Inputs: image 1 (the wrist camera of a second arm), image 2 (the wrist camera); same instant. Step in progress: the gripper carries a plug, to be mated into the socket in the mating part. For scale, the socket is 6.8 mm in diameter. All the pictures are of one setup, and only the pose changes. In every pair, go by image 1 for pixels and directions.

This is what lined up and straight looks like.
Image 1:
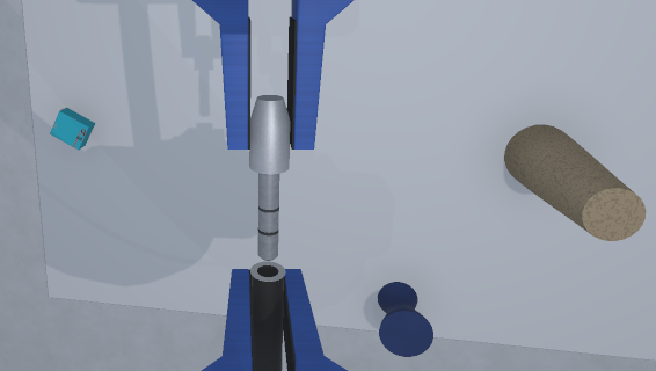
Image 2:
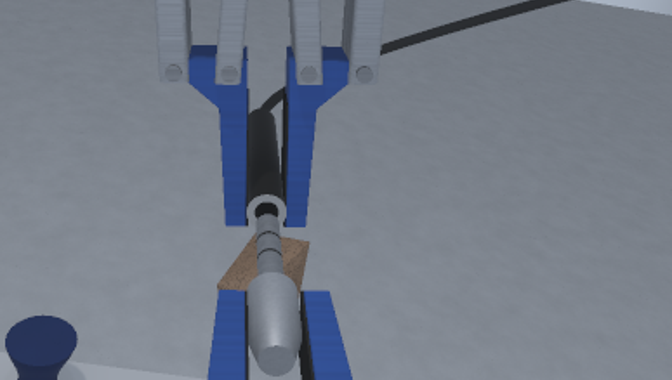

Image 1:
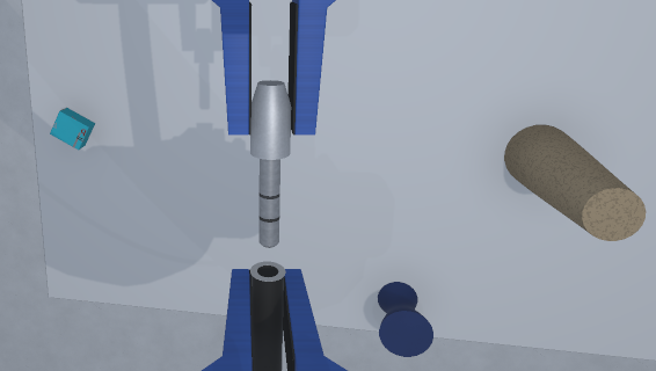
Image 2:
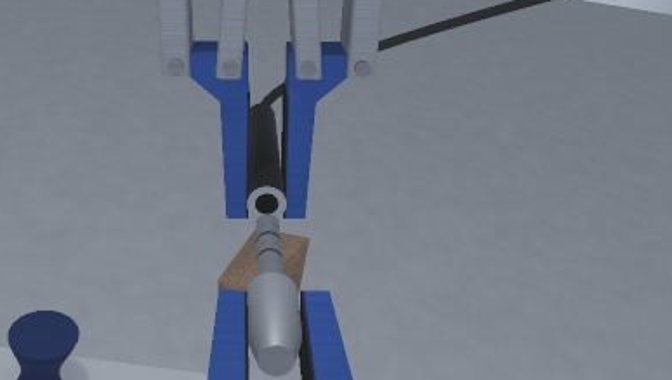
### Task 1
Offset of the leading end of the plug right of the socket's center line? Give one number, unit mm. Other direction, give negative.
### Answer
0.2
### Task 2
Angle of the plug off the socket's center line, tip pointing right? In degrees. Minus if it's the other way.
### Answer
0.0
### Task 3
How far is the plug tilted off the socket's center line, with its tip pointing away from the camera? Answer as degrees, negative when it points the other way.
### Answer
0.1
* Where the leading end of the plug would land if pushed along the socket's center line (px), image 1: (268, 271)
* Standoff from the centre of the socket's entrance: 9.5 mm

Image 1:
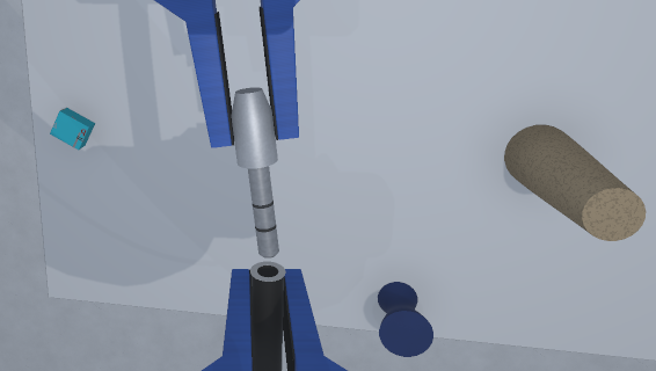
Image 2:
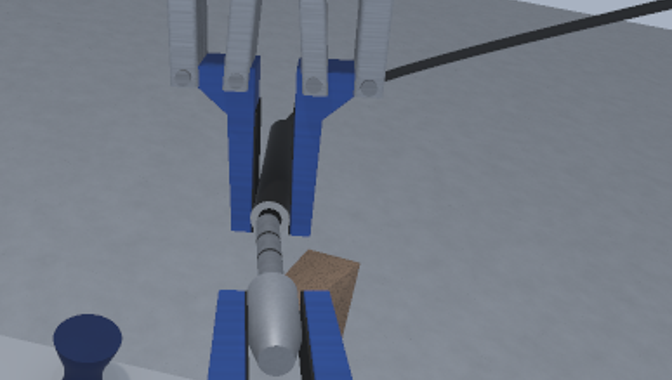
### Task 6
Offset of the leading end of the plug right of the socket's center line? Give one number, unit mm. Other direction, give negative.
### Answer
0.3
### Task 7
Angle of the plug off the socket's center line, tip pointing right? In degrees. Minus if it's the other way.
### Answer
7.2
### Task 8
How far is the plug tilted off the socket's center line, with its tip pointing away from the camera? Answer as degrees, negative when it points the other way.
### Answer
-0.9
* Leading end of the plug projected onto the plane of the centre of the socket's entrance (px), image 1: (268, 278)
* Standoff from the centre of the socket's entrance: 8.2 mm
